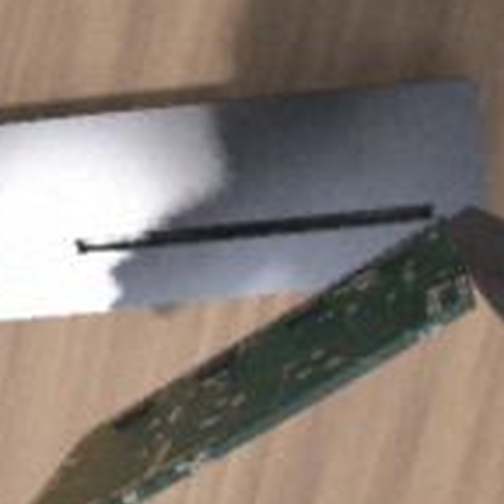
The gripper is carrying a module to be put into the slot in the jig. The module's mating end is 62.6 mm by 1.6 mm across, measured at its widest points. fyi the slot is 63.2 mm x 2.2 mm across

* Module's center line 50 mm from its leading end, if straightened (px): [274, 448]

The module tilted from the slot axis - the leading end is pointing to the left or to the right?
Right

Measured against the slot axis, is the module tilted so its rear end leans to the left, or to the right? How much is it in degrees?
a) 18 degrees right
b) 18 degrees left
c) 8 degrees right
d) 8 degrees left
d
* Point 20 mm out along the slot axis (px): [256, 248]
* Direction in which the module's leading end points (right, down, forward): [0.14, -0.15, 0.98]
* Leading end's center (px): [261, 331]

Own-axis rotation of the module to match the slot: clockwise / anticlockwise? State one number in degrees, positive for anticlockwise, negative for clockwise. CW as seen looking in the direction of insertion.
-28

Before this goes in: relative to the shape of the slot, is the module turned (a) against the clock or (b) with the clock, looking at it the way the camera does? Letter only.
a

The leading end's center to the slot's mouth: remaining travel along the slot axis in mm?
Hard to tell from nearly end-on: roughly 33 to 54 mm. A look from the side would help.

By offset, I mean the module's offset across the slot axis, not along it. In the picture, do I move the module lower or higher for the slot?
Move it higher in the picture.

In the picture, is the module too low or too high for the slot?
It's too low in the picture.
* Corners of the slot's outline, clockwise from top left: [79, 240], [427, 206], [428, 218], [80, 252]
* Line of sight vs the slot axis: 9 degrees
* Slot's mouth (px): [254, 229]
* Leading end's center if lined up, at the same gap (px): [259, 269]
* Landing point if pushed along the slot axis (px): [256, 281]
